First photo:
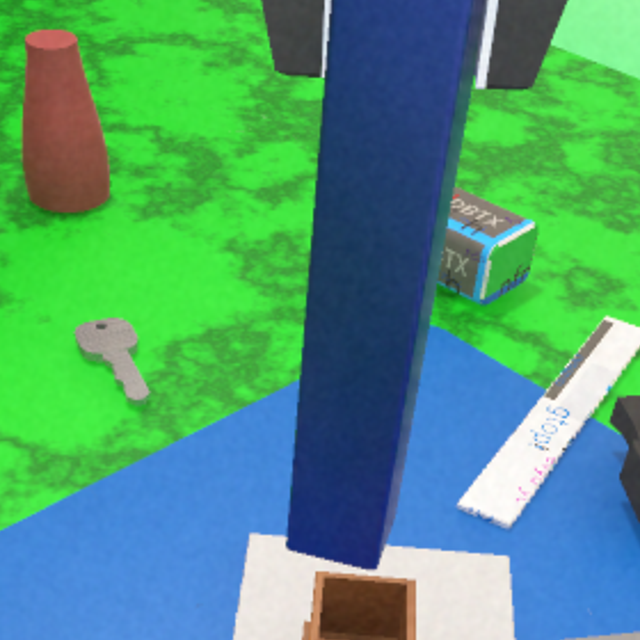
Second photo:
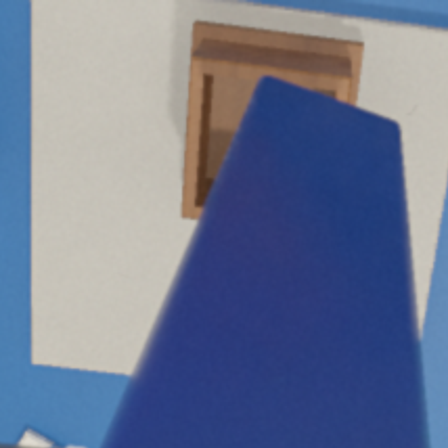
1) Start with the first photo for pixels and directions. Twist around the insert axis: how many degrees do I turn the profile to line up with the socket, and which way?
12°, counterclockwise

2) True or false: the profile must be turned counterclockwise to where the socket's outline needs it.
True

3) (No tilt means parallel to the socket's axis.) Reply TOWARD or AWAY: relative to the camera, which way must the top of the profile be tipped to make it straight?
TOWARD

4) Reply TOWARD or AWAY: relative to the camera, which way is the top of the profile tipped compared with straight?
AWAY

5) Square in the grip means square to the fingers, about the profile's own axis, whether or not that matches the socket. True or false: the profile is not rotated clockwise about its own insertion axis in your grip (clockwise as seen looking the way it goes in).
False

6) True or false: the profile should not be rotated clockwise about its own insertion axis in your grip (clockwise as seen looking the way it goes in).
True

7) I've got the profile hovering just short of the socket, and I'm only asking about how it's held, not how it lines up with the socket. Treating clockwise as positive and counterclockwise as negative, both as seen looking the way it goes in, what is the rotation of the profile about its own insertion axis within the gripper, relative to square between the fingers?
12°

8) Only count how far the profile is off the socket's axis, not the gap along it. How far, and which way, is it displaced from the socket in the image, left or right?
7.1 mm left

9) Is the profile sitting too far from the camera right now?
No

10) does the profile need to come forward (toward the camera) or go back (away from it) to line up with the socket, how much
back, 4.6 mm
